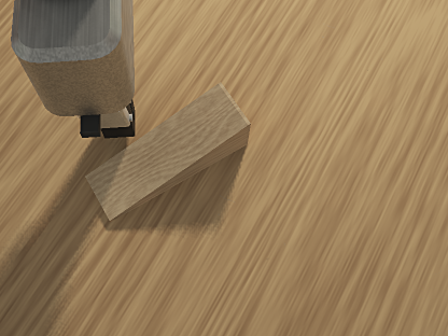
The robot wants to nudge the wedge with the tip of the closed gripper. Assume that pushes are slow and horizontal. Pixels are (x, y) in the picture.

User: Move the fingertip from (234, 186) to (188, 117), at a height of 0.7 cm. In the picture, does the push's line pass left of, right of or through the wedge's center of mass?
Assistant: Right of it

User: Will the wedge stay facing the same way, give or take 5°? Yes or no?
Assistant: No
